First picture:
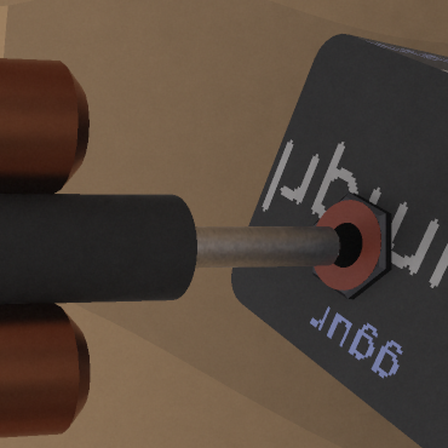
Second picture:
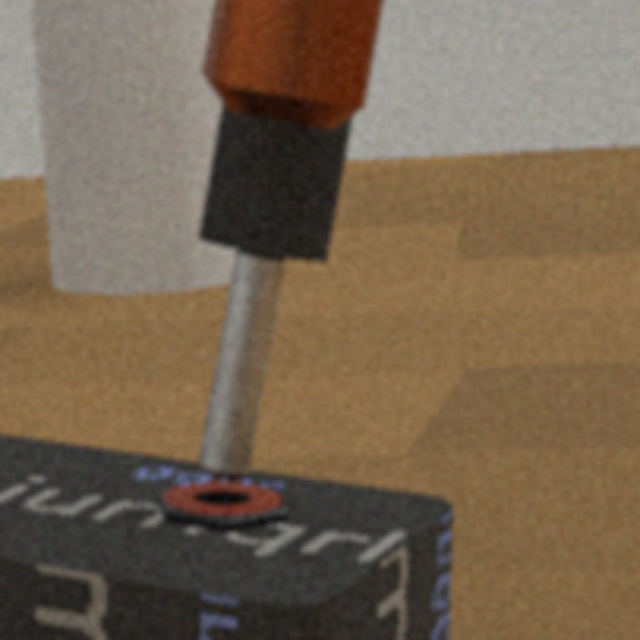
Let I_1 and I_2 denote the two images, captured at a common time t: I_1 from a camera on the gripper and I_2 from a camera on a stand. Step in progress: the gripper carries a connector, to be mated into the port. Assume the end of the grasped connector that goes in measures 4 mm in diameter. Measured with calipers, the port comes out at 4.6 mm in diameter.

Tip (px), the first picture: x=332, y=246
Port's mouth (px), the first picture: x=345, y=245
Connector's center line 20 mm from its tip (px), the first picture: x=151, y=247
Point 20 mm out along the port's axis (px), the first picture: x=186, y=227
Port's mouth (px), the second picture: x=222, y=498
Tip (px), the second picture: x=222, y=475
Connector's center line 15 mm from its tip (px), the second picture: x=255, y=287
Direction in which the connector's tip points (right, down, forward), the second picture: [-0.17, 0.98, 0.05]
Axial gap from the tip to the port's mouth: 2 mm
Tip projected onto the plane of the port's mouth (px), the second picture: x=221, y=497
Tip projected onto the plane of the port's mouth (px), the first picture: x=345, y=247
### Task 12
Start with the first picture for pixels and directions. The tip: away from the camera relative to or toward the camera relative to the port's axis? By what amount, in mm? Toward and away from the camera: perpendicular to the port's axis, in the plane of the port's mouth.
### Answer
0 mm
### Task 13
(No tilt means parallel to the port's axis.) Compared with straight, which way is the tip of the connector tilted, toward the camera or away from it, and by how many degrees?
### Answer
Toward the camera, 9°
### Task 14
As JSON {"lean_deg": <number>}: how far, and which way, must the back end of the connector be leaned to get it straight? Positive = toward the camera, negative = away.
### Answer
{"lean_deg": 9}
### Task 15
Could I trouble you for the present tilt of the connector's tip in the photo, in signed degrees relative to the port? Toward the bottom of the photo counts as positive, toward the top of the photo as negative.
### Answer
-6°
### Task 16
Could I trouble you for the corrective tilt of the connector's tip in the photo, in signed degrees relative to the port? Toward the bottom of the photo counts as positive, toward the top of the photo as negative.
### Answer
+6°
